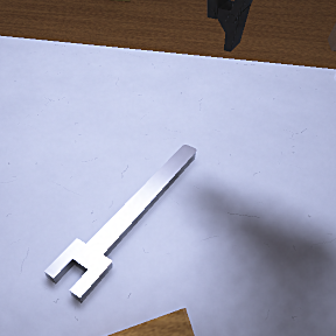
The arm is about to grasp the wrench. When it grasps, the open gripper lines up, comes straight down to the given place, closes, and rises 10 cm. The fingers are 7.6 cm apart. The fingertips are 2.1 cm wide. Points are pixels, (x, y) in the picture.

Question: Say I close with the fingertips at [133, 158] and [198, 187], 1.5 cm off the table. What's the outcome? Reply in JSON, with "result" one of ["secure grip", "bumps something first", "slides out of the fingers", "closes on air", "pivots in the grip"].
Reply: {"result": "closes on air"}
